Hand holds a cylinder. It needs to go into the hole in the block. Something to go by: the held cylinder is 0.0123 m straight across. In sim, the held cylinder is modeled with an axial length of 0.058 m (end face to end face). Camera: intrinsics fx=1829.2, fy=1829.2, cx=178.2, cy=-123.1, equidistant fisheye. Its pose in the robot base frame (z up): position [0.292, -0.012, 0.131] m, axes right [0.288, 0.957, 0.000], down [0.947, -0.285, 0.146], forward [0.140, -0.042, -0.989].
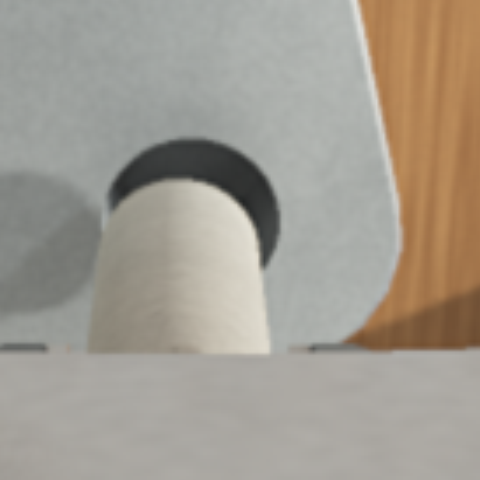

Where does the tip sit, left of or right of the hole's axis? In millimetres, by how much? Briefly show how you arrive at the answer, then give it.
Tip at (178, 255), hole at (191, 223)
Gap along the axis ≈ 7.9 mm
Pushed straight in, it lands at (178, 221)
Its miss has a component of 12.6 px left
Scale that way ≈ 12.27 px/mm
Offset = 12.6 / 12.27 = 1.0 mm
=> 1.0 mm left
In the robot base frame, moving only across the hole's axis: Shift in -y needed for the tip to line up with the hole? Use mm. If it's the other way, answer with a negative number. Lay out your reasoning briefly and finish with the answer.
Move right ≈ 1.0 mm, along [0.28, 0.96, 0.00]
Move away from the camera ≈ 0.2 mm, along [0.96, -0.28, 0.00]
y: 1.0 × 0.96 + 0.2 × -0.28 = 0.9 mm
=> -0.9
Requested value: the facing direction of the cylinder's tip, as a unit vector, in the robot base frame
[0.00, 0.00, -1.00]
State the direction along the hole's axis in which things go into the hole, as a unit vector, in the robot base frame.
[0.00, 0.00, -1.00]
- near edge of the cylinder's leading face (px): (177, 180)
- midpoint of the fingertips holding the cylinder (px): (178, 444)
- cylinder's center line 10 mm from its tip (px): (178, 302)
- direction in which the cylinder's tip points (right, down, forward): [0.00, -0.15, 0.99]
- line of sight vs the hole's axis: 19°
